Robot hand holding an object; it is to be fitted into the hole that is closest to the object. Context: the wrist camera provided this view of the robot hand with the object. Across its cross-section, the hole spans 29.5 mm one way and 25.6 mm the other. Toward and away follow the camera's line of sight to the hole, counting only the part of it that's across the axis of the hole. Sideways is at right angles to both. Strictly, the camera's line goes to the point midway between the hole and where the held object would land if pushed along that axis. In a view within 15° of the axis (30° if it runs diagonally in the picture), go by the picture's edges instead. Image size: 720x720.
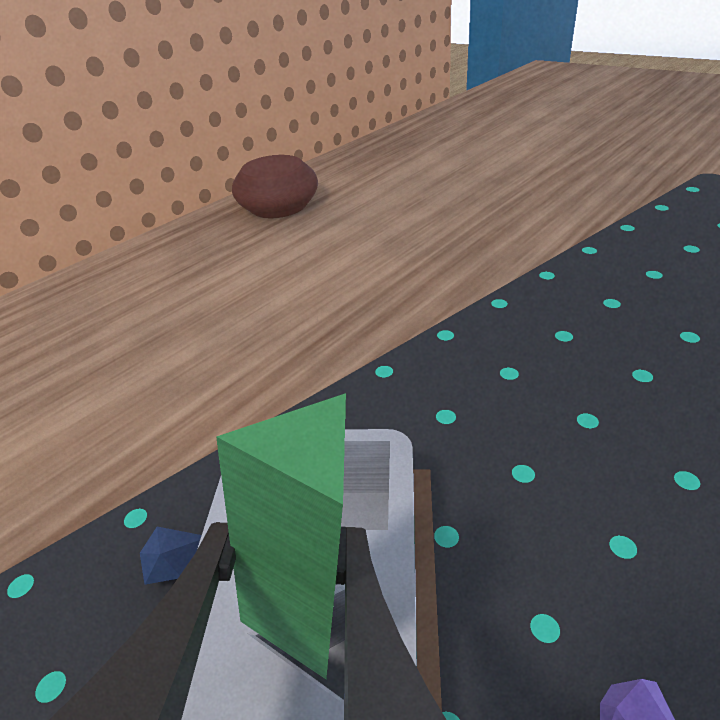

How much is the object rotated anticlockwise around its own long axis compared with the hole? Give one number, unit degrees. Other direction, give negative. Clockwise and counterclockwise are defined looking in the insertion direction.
+4

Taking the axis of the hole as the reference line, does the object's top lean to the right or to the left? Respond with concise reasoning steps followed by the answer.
Leading end at (299, 623)
50 mm back along its center line: (301, 505)
If it were straight, that would be at (261, 506)
The difference has a component of 38.2 px to the right
At about 5.18 px/mm, that's 38.2 / 5.18 = 7.4 mm
Its top leans asin(7.4 / 50) = 9° that way, so its leading end points to the left
Answer: right
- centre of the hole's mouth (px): (316, 635)
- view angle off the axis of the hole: 25°
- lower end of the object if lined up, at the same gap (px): (311, 619)
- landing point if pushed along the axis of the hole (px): (304, 639)
